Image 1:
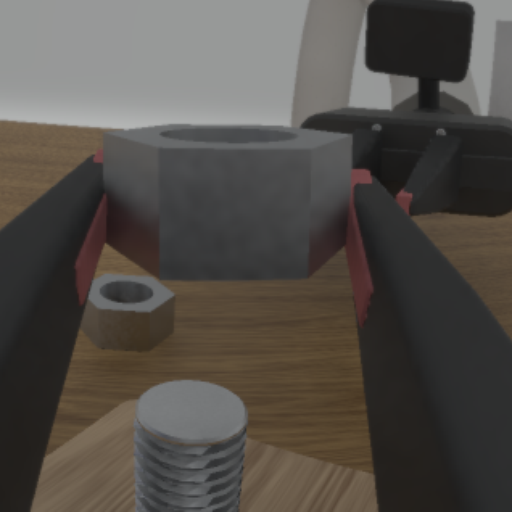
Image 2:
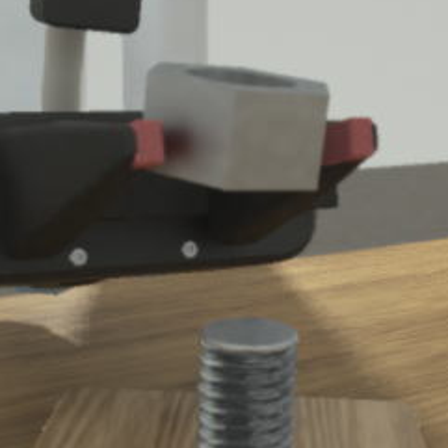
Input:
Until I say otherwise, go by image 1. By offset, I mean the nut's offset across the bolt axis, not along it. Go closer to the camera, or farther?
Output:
Farther.
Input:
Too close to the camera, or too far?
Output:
Too close.
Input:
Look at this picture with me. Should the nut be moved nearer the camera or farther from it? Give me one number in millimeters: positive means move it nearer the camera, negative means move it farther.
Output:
-2.4 mm
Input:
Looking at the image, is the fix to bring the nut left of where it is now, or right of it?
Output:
The fix is to bring it left.
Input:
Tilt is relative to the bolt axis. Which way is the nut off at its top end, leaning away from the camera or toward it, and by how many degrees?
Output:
Away from the camera, 4°
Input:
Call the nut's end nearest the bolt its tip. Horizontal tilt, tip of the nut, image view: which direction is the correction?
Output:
Left
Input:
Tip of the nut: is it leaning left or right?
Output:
Right.
